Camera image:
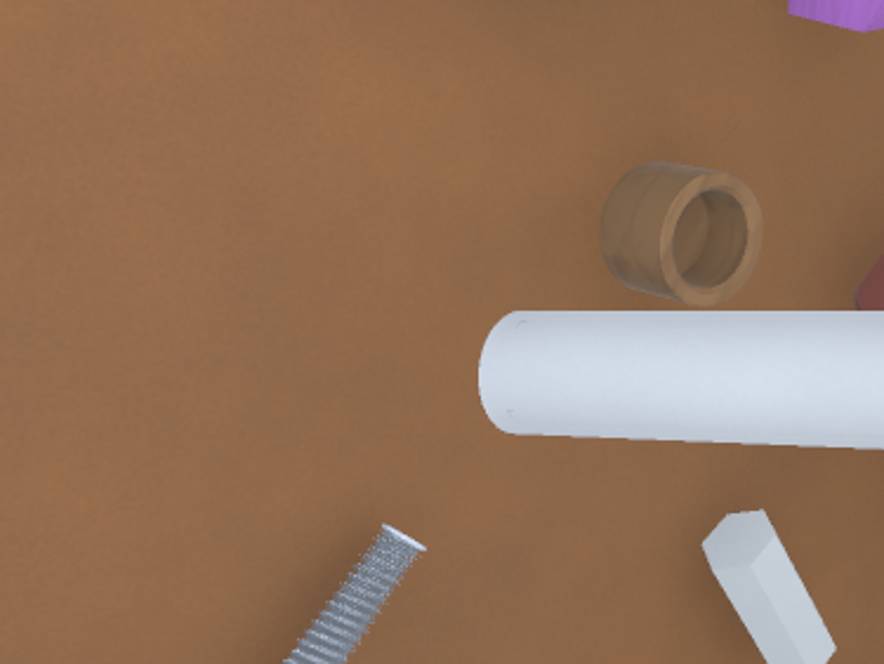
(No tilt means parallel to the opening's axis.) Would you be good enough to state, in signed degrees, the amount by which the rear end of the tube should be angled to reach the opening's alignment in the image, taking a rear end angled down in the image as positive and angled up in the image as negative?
+14°
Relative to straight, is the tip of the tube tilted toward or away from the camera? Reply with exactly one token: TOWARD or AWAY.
TOWARD
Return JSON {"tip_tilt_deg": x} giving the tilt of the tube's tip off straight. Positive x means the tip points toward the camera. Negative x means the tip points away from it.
{"tip_tilt_deg": 15}
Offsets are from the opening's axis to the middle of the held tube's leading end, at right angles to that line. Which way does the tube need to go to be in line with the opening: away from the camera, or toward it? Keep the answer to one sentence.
It needs to go away from the camera.
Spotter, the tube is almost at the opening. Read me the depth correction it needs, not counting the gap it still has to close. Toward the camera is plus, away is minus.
-38.5 mm
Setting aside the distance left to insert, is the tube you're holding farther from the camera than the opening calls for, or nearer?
Nearer
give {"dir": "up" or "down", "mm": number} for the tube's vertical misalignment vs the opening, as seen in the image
{"dir": "down", "mm": 28.8}
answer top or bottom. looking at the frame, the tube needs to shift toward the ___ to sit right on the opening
top
